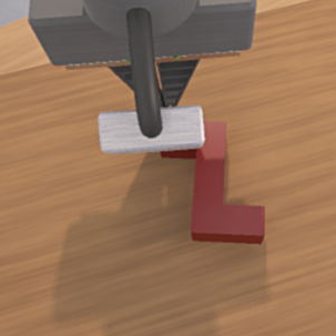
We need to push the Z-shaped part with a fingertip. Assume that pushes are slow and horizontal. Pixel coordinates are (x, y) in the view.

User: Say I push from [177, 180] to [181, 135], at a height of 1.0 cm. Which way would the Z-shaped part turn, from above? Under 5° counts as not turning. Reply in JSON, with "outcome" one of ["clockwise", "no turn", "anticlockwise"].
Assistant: {"outcome": "clockwise"}

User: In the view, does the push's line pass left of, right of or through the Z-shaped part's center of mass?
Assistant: Left of it

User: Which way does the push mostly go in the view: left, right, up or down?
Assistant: up
